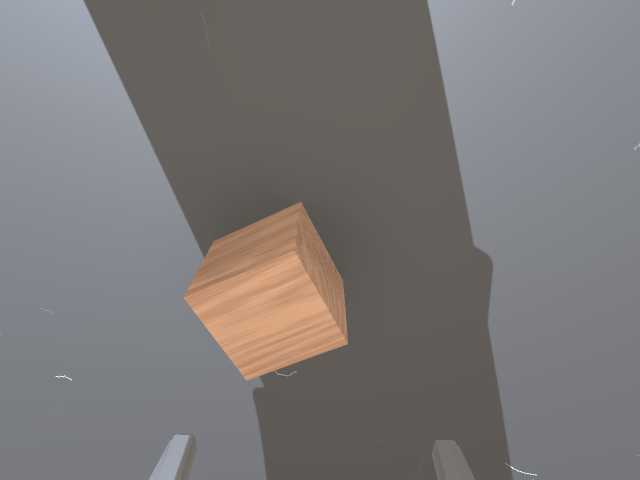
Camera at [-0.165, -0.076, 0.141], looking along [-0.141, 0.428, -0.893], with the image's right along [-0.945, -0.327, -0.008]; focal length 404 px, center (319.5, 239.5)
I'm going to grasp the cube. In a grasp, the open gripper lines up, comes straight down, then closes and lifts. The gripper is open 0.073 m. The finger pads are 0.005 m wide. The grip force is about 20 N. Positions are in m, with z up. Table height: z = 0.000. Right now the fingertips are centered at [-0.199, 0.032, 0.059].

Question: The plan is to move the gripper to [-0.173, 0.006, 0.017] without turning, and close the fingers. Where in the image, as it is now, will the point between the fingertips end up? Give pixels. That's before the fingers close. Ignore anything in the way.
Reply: [272, 281]

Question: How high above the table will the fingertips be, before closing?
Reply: 0.017 m

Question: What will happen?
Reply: It's held firmly, and lifts cleanly.
